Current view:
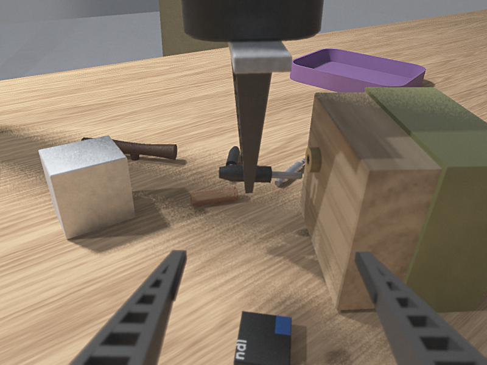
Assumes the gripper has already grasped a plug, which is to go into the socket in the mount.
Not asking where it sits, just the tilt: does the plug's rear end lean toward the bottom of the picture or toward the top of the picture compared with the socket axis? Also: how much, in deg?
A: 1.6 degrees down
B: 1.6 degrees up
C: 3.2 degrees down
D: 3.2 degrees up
D

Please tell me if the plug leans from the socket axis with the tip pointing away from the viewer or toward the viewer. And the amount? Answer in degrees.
2.0 degrees away

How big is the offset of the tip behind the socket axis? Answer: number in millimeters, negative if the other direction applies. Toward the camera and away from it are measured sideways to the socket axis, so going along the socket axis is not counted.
+2.9
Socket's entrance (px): (308, 160)
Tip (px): (301, 175)
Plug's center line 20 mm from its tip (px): (266, 174)
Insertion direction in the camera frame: [1.00, -0.02, 0.09]
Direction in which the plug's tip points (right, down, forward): [0.99, 0.04, 0.12]
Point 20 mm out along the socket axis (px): (272, 160)
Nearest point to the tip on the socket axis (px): (302, 160)
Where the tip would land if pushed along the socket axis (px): (307, 175)
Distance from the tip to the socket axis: 9.2 mm
